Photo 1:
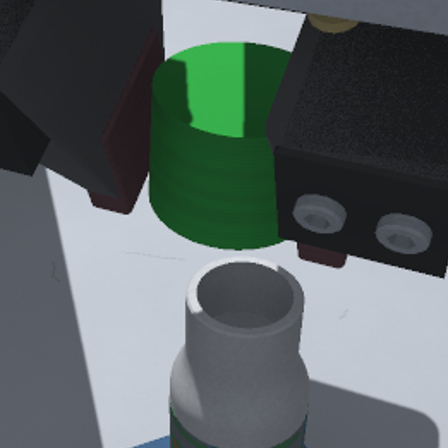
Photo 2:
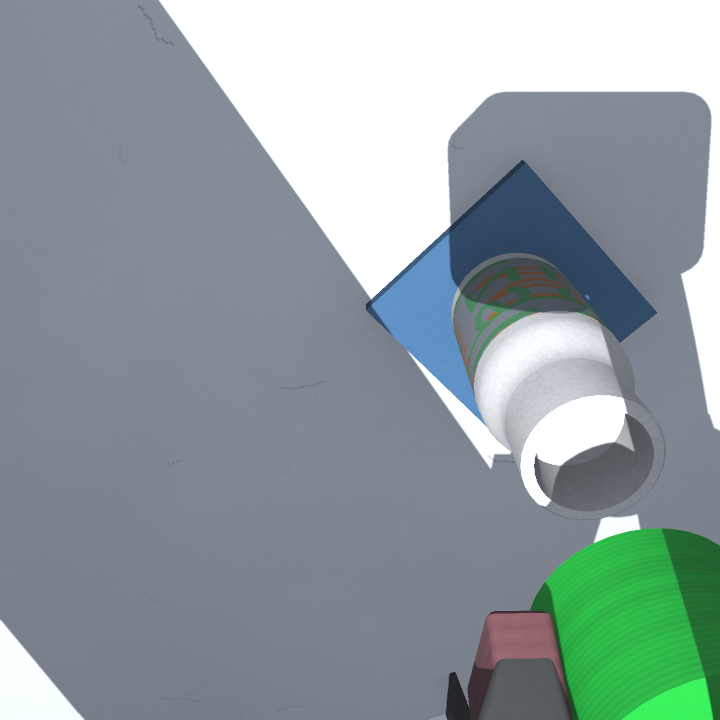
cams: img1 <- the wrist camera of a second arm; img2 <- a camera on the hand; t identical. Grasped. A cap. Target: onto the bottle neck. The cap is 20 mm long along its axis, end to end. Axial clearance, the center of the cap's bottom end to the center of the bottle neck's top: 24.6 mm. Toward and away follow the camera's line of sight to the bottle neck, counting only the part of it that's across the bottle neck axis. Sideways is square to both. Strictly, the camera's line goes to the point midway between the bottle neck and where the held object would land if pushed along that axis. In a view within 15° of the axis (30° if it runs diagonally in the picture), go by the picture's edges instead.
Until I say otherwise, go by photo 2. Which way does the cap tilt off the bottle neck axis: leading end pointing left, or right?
left
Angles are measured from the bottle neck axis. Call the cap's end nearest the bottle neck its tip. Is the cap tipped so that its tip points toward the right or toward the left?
Its tip points toward the left.
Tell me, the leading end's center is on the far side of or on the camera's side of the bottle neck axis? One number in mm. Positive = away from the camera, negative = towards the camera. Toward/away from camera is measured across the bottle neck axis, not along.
4.1
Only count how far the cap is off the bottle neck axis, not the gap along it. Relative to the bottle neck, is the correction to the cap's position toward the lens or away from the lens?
Toward the lens
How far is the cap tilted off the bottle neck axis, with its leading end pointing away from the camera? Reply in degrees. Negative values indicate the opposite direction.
-2
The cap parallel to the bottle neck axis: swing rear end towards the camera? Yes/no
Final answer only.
yes
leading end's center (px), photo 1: (230, 196)
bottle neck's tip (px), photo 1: (244, 293)
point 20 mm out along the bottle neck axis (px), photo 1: (250, 201)
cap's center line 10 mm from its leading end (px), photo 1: (236, 143)
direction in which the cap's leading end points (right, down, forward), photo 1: [0.00, 0.78, 0.62]
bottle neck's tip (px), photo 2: (593, 461)
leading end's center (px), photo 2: (635, 617)
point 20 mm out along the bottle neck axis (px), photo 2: (642, 551)
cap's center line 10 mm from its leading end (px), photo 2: (673, 687)
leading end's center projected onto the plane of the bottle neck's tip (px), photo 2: (577, 495)
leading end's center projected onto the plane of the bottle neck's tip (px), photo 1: (225, 312)
